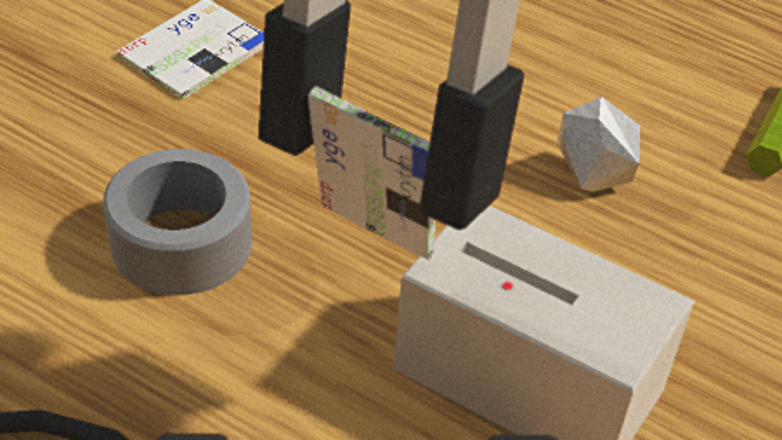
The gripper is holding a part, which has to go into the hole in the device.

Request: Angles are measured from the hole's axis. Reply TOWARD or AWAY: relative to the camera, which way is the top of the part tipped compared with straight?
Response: TOWARD
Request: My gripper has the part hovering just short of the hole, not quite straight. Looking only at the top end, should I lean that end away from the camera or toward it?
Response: Away from the camera.
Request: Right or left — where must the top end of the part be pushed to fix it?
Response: It must be pushed to the right.
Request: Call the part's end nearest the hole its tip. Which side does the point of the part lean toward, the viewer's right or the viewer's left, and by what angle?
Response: The viewer's right, 3.1°
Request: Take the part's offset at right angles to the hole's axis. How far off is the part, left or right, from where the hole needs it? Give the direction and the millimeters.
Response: 27.7 mm left
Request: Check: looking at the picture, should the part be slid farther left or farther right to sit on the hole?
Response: Farther right
